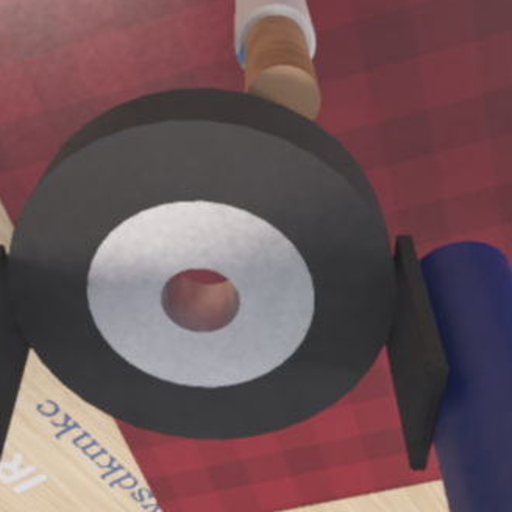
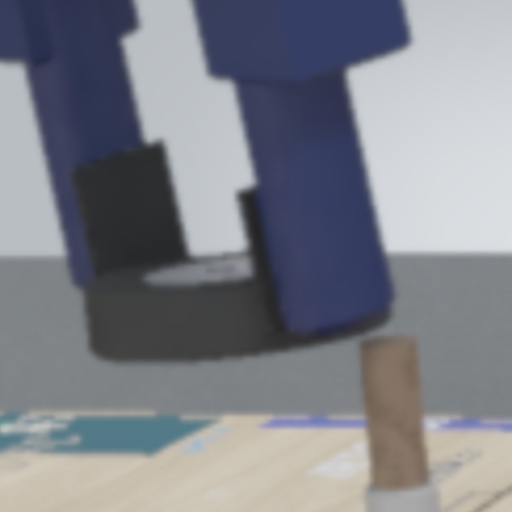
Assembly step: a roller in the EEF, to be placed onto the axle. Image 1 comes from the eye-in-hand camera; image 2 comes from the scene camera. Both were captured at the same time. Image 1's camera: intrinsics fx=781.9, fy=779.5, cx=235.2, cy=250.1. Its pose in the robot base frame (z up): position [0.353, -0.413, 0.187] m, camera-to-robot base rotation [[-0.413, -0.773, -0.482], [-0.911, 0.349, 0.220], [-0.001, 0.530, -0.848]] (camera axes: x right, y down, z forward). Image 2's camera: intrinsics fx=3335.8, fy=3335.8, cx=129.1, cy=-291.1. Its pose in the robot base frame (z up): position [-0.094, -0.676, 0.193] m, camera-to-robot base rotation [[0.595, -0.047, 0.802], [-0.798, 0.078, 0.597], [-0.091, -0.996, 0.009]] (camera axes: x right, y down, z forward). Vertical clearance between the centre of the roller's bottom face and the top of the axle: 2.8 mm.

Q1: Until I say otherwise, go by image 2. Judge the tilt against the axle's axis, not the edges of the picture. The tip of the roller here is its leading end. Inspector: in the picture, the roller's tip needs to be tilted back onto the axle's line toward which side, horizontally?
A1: Left

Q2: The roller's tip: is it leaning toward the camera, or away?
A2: toward

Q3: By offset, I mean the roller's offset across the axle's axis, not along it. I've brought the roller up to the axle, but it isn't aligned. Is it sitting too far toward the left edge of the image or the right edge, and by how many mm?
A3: The left edge, 21.4 mm

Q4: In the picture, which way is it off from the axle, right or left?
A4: left

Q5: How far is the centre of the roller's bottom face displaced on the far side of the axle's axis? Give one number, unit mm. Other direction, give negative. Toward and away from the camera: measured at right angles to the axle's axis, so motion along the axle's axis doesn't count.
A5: -2.3

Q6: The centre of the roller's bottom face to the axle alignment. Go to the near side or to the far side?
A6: Far side

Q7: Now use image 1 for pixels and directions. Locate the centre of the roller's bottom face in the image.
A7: (207, 254)

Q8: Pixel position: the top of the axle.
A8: (282, 101)

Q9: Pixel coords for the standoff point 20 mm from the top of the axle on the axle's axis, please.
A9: (293, 178)

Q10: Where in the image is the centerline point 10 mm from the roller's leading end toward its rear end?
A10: (200, 300)

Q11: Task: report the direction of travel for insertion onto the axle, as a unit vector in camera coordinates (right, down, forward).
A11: [0.00, -0.53, 0.85]

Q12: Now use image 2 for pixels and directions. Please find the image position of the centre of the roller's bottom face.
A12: (241, 336)

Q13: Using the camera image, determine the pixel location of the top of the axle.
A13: (387, 340)

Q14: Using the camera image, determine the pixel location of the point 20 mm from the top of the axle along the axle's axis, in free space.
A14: (375, 205)

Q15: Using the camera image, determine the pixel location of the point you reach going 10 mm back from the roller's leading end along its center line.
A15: (233, 269)

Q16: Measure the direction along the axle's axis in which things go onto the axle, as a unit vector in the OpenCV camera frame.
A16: [0.09, 1.00, -0.01]

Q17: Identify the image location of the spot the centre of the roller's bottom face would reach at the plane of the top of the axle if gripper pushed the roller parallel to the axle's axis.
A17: (243, 355)

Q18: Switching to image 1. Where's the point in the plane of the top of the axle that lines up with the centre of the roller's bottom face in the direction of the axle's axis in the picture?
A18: (208, 243)

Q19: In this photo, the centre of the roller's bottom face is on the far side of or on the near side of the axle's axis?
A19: Far side

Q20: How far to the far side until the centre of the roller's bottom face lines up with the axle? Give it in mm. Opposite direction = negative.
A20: -19.3

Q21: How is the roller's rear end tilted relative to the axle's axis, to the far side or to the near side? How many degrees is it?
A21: 0 deg
